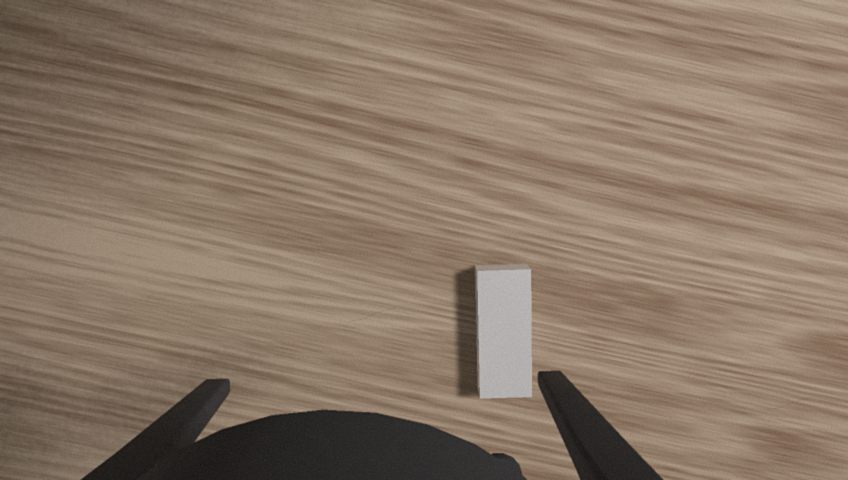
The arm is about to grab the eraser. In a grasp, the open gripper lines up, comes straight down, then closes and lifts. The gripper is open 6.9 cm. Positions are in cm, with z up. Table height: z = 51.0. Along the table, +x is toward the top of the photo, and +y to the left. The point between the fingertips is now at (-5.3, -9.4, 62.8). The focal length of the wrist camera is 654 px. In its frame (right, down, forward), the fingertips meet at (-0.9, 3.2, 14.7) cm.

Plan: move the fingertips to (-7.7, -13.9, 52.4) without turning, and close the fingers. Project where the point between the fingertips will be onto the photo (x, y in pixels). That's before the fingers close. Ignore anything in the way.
(514, 342)

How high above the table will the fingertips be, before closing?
1.4 cm

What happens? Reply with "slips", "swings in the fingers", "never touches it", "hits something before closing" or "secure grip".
never touches it

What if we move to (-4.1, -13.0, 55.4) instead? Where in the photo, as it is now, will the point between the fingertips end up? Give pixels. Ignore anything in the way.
(502, 267)

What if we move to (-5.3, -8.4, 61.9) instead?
(344, 367)

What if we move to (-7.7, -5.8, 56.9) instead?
(280, 388)

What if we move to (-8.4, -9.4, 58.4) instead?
(393, 429)

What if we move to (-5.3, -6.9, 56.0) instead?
(318, 305)

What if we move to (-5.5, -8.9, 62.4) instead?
(360, 385)

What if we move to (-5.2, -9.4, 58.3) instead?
(392, 323)

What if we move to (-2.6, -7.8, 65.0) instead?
(289, 287)
